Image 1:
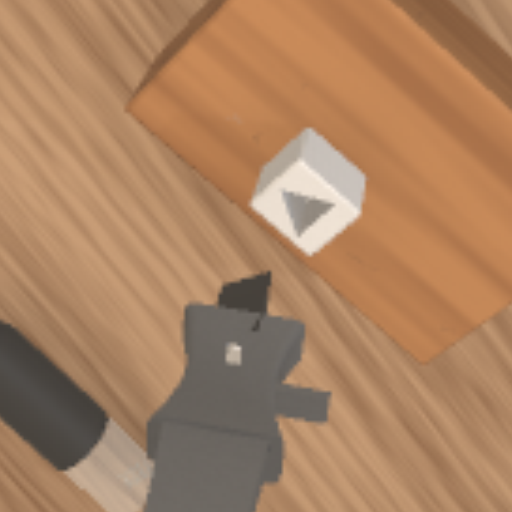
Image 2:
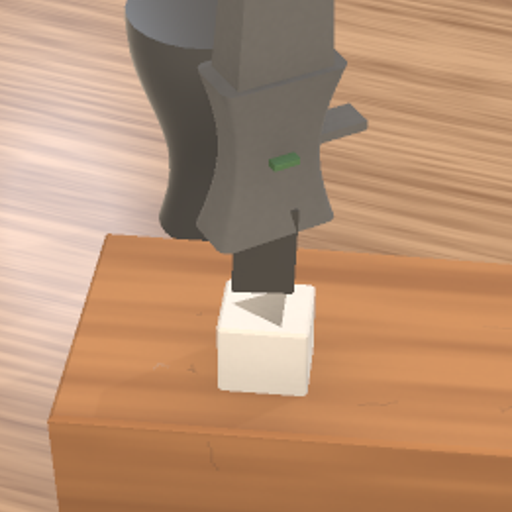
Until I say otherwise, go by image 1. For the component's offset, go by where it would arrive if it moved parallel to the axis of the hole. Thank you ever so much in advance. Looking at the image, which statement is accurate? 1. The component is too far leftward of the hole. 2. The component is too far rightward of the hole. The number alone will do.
1
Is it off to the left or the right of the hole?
left
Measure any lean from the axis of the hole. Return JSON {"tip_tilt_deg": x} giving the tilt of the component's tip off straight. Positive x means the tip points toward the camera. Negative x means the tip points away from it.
{"tip_tilt_deg": 2}
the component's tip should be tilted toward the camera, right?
no
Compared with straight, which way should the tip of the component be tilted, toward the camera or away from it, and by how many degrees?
Away from the camera, 2°
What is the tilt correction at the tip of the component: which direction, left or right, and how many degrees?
Right, 2°
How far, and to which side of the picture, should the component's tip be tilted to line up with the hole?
2° to the right
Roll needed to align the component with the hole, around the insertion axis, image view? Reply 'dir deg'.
cw 36
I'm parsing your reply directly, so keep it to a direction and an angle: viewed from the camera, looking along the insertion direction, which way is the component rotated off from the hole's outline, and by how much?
counterclockwise 36°
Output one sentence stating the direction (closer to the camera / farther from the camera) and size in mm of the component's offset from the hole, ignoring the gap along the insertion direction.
The component is 7 mm farther from the camera.
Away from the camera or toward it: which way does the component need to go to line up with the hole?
toward
